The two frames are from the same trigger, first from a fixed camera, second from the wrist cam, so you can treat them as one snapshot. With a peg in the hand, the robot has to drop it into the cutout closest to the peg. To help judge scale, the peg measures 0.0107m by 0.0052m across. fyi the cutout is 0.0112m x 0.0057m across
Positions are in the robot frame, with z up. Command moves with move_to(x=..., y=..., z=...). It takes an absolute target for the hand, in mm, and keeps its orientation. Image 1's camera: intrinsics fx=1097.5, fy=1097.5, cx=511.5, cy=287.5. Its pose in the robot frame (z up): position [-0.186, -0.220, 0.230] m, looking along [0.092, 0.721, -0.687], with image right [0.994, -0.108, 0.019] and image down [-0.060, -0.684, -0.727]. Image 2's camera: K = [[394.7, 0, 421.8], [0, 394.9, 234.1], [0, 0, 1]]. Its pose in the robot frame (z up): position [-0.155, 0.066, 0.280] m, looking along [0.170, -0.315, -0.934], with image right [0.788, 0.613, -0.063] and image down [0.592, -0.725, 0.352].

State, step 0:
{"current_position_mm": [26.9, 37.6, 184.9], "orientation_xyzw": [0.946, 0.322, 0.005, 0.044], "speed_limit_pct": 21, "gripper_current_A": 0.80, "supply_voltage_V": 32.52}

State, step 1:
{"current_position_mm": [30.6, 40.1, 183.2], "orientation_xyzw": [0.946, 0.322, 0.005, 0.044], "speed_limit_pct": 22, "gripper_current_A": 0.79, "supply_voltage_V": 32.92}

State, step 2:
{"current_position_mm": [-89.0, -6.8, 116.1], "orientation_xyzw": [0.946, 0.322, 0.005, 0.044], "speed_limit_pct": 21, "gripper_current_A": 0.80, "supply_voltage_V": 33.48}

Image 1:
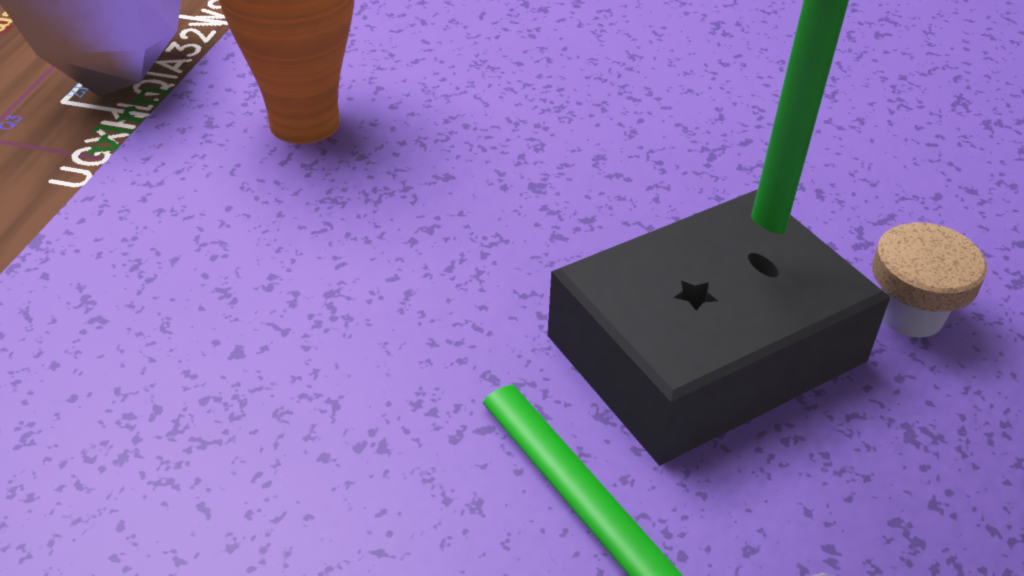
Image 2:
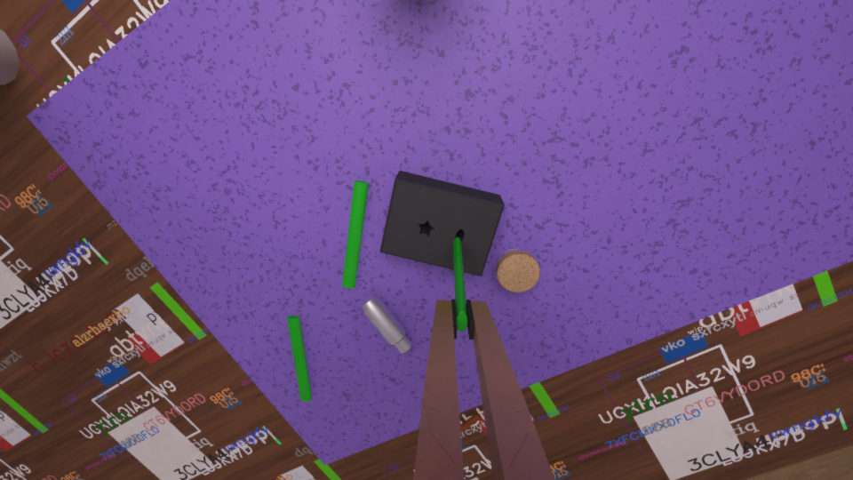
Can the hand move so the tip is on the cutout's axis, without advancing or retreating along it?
move_to(x=-87.3, y=-5.9, z=116.1)

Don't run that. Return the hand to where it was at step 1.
move_to(x=30.6, y=40.1, z=183.2)
